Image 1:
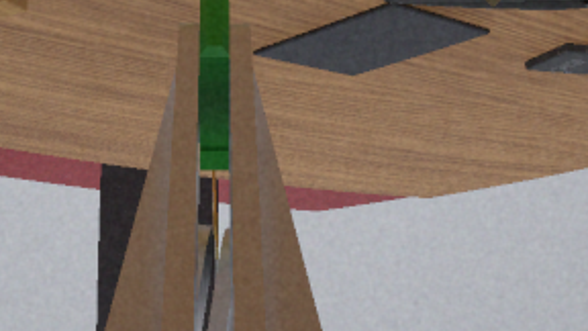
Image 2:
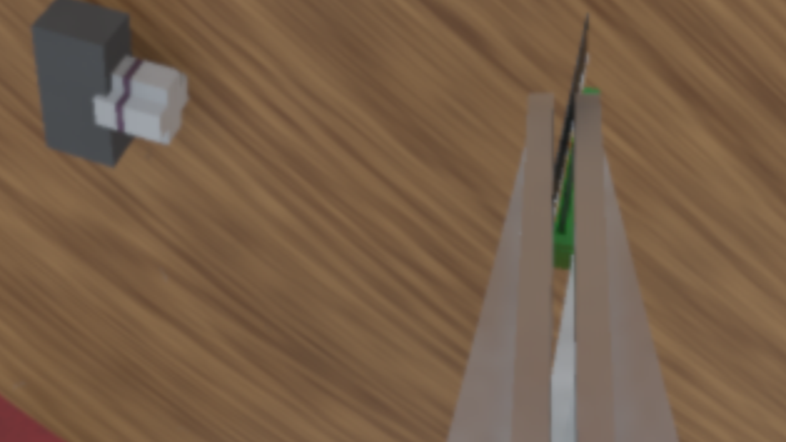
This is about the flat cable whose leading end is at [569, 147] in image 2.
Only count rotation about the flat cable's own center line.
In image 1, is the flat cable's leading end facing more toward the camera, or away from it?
toward
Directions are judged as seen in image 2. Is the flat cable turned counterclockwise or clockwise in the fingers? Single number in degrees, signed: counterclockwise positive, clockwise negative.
-11
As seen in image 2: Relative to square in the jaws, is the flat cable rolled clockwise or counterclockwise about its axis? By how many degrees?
11° clockwise
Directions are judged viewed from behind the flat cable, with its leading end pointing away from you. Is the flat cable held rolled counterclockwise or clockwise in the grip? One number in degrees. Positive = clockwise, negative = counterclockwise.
11
